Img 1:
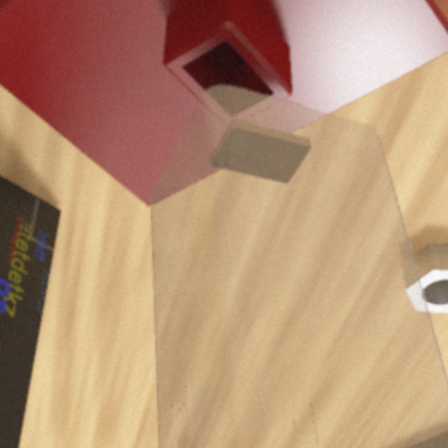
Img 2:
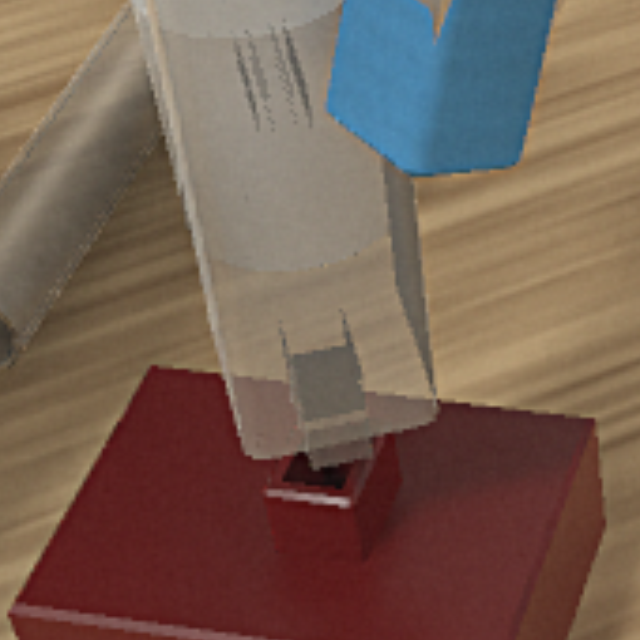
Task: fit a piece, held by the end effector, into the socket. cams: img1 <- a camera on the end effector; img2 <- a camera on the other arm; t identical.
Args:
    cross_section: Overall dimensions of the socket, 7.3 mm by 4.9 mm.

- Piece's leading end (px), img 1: (254, 112)
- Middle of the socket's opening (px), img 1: (228, 80)
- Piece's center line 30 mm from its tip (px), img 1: (303, 435)
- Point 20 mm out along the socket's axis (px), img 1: (226, 259)
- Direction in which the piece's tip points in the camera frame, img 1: [-0.12, -0.74, 0.66]
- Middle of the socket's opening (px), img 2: (326, 453)
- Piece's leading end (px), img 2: (333, 431)
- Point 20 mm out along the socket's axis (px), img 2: (283, 246)
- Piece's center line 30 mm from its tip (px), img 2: (284, 115)
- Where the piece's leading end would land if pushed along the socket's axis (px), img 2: (340, 469)
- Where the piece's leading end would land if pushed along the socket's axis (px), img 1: (254, 82)
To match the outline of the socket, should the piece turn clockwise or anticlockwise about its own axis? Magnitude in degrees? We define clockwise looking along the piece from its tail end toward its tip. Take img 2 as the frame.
Clockwise, 30°
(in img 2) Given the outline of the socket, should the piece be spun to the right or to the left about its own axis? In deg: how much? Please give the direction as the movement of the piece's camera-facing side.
Left, 30°
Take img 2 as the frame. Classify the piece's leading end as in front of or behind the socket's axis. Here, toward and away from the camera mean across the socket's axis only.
In front
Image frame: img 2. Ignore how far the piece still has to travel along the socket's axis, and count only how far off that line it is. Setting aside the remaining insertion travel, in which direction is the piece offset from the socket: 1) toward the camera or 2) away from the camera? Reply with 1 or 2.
1
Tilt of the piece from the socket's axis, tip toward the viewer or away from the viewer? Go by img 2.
Away
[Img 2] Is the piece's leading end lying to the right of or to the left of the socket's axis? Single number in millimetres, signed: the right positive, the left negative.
1
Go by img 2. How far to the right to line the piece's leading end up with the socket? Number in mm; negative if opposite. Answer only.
-1
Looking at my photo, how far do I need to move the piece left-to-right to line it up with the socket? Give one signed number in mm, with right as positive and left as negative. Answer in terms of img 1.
-2 mm
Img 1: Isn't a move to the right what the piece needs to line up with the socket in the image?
No
